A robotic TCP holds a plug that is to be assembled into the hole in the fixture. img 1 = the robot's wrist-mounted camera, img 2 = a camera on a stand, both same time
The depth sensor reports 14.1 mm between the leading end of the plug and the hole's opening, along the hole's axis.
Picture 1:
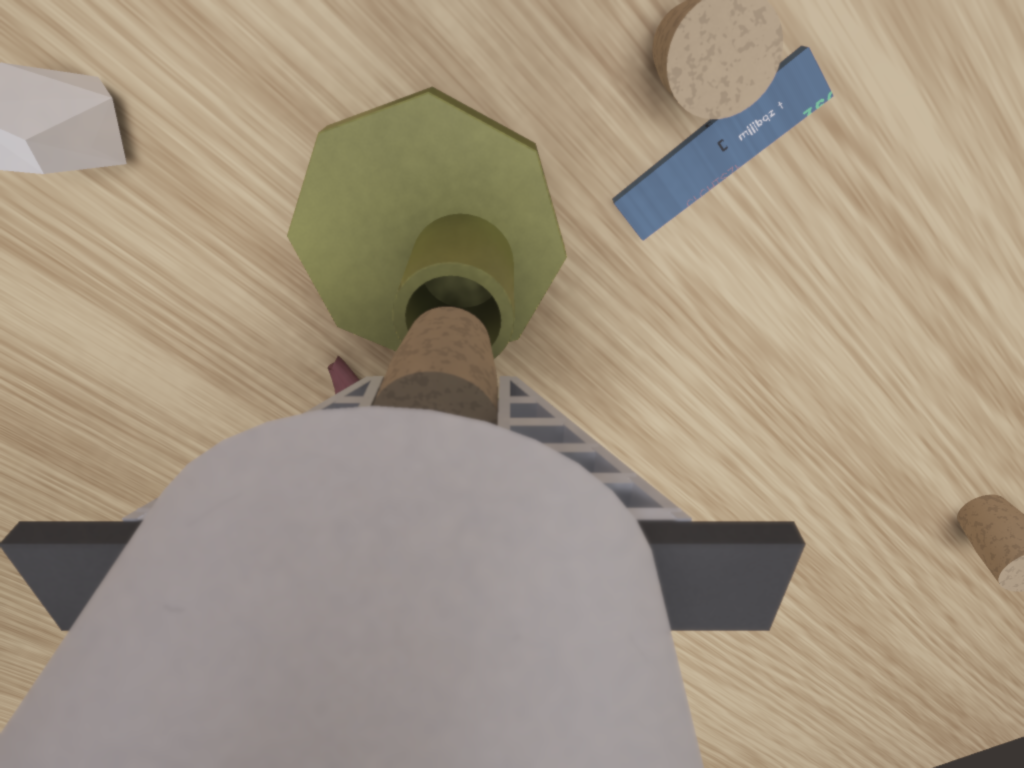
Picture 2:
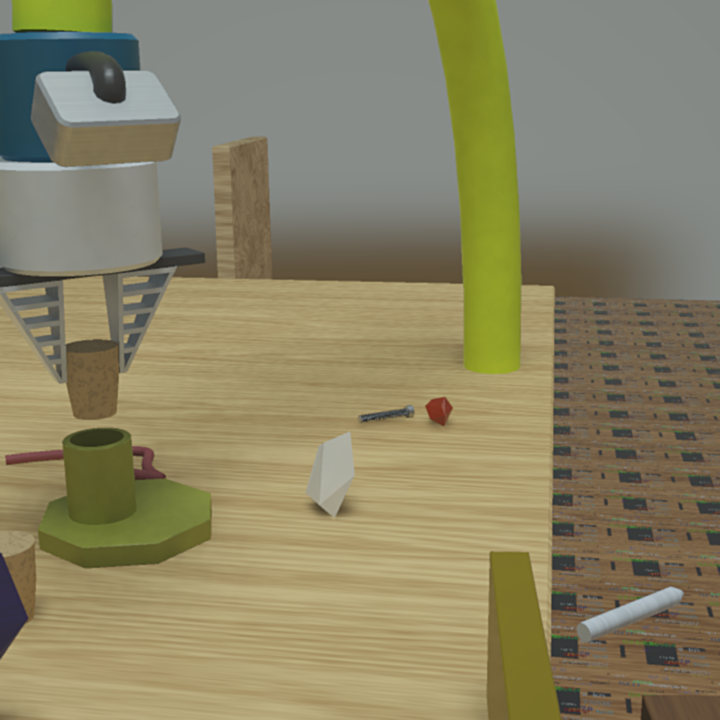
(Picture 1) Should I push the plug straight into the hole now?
Yes. It's lined up and straight, so push it straight in.
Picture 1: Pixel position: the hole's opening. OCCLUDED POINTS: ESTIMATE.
[453, 320]
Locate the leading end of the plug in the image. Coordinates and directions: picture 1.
[449, 343]
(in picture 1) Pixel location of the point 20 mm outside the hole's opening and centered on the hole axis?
[447, 354]
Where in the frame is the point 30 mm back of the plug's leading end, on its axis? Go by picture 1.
[438, 405]
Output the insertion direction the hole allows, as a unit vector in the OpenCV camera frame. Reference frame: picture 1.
[0.00, -0.58, 0.82]
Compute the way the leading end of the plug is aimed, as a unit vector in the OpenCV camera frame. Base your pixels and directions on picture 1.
[0.00, -0.58, 0.82]
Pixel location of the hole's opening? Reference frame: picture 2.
[96, 438]
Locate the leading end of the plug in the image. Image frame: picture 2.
[95, 413]
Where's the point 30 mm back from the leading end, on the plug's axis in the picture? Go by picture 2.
[90, 360]
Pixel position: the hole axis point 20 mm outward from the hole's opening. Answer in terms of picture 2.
[94, 403]
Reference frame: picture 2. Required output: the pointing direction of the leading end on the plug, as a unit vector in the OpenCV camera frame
[0.01, 0.96, 0.26]
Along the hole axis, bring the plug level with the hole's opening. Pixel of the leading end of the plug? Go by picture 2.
[97, 438]
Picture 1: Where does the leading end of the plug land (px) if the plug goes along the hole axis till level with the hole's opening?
[453, 320]
